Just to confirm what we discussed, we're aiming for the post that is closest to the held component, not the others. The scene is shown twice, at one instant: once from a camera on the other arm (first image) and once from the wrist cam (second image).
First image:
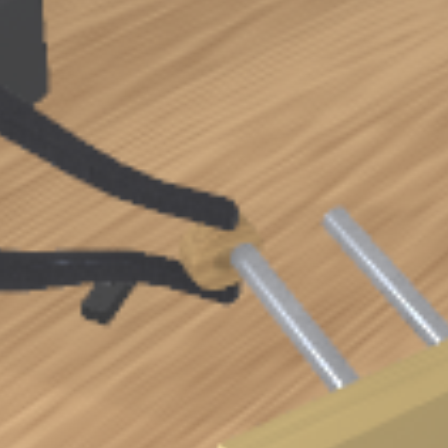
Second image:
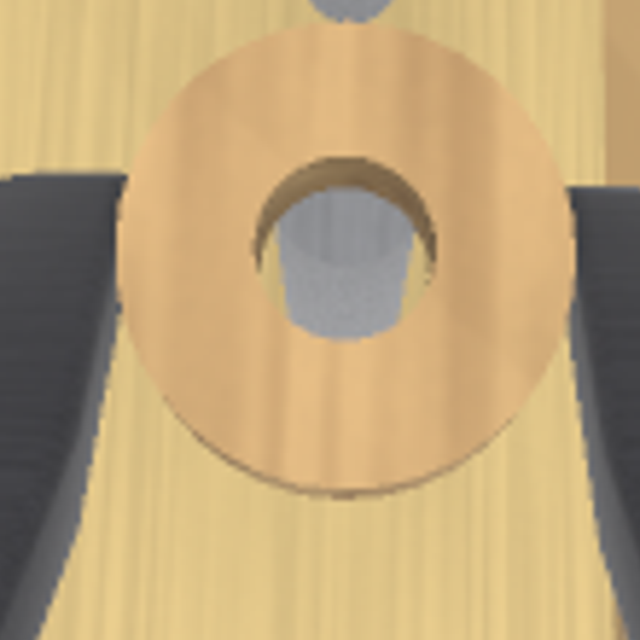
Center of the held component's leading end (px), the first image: x=228, y=259
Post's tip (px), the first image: x=242, y=254
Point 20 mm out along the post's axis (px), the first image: x=200, y=200
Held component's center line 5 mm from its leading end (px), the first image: x=217, y=245
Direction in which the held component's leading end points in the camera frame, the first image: [0.55, 0.67, -0.50]
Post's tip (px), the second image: x=346, y=188
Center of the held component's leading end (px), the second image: x=344, y=273
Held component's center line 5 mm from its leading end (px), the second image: x=344, y=254
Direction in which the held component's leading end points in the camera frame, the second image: [0.02, 0.37, 0.93]
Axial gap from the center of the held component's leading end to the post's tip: 0 mm
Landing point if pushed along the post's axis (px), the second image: x=344, y=274
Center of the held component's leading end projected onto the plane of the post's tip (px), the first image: x=228, y=259
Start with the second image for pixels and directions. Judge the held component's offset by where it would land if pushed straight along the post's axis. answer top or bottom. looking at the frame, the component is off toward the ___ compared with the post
bottom
